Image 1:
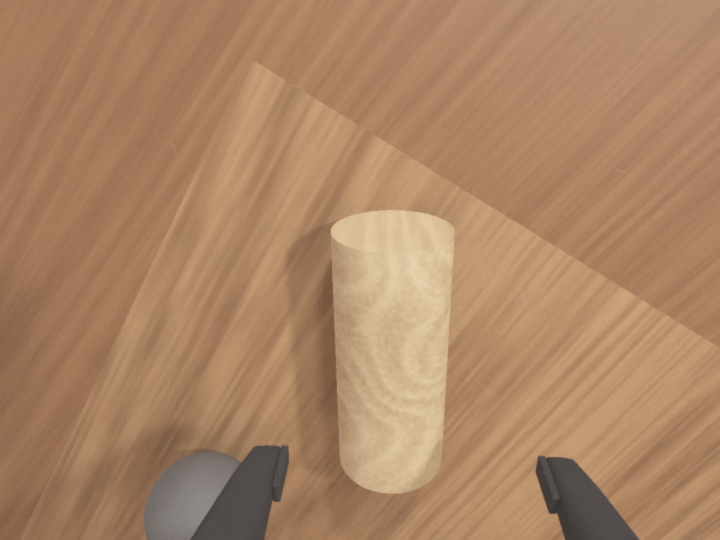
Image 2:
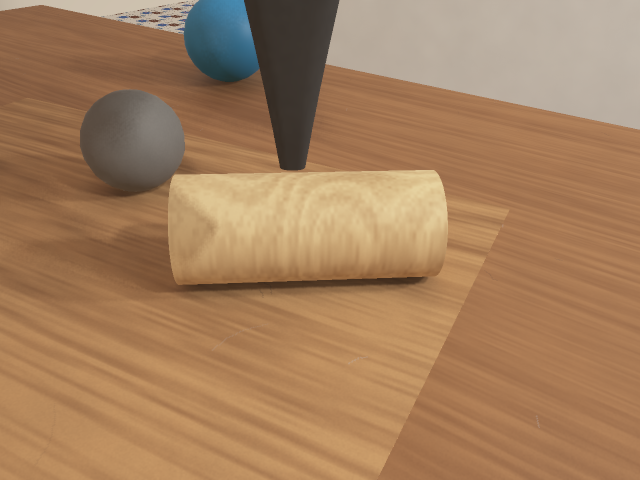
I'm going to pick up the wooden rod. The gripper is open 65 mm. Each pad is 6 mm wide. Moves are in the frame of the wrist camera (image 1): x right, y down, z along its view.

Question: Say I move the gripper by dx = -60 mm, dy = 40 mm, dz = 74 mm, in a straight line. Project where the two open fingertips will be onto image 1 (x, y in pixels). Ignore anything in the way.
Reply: (161, 491) and (323, 498)

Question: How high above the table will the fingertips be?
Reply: 12 mm

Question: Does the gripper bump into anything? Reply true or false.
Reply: true
